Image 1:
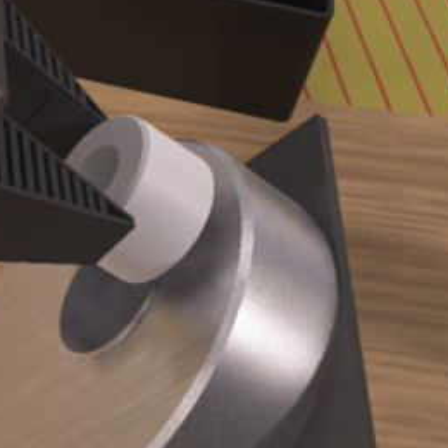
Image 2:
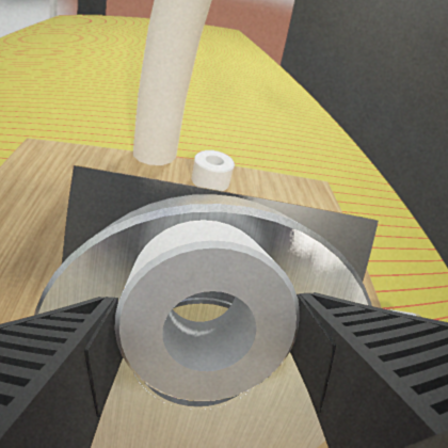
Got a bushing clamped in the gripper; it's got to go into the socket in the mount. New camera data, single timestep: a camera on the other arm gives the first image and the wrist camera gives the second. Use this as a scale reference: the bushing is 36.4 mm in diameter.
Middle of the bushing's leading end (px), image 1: (159, 218)
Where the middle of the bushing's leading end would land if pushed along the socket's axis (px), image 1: (175, 229)
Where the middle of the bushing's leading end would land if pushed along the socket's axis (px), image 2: (201, 283)
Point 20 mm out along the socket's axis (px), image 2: (199, 404)

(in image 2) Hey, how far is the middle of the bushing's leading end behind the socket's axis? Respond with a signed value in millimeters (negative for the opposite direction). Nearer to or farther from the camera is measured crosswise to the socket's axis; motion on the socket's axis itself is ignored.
-25.3

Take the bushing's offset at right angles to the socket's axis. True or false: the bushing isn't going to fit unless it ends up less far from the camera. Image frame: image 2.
False

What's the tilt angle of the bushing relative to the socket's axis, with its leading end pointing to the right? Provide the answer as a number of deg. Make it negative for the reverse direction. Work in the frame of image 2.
-3
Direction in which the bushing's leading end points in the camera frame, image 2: [0.01, -0.08, 1.00]
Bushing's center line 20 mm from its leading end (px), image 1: (101, 181)

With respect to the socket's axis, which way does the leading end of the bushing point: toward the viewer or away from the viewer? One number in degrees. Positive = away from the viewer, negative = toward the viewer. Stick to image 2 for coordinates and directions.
0
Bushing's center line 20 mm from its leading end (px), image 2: (208, 327)
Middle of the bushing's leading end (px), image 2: (201, 290)
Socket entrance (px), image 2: (199, 360)
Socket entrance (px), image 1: (107, 288)
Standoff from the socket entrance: 5.5 mm
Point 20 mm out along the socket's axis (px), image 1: (50, 251)
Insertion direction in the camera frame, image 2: [0.06, -0.08, 1.00]

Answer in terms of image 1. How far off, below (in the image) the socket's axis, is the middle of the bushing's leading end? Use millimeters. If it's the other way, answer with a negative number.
-22.5

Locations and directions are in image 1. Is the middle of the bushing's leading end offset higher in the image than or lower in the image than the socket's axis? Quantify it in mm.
Higher, 22.5 mm
